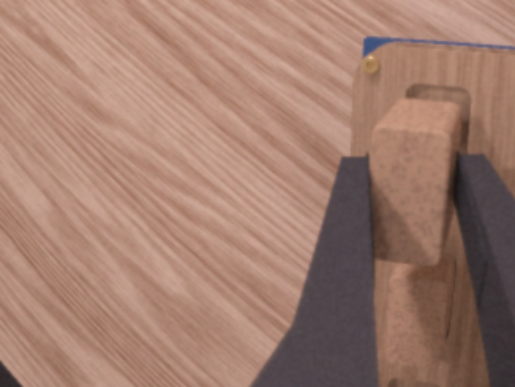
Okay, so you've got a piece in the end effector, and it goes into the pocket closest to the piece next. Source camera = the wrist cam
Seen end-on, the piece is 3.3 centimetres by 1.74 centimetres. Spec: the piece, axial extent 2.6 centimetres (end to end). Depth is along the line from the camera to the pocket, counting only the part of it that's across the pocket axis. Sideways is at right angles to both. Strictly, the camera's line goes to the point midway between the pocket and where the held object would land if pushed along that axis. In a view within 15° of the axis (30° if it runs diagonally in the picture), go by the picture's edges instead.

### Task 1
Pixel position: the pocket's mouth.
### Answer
x=435, y=143

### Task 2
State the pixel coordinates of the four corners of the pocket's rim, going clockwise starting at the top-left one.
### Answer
x=406, y=82, x=472, y=87, x=463, y=201, x=400, y=194

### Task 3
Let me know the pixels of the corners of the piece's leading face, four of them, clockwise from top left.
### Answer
x=397, y=99, x=460, y=104, x=451, y=220, x=391, y=213

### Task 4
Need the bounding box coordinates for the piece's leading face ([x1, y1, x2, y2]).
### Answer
[391, 99, 460, 220]

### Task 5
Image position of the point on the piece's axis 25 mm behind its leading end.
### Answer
x=407, y=197

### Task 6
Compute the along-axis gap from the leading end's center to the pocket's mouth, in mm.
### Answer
20 mm

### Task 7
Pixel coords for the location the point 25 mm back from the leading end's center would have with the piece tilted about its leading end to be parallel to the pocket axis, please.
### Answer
x=407, y=197

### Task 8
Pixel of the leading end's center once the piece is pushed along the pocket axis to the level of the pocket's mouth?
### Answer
x=435, y=138

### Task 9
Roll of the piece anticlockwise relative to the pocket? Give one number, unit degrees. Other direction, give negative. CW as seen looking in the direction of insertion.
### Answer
0.0

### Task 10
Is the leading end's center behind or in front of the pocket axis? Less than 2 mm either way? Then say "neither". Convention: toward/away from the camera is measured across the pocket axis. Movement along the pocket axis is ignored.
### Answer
neither

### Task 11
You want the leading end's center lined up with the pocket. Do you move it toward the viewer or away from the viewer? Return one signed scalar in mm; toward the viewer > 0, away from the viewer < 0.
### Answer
-1
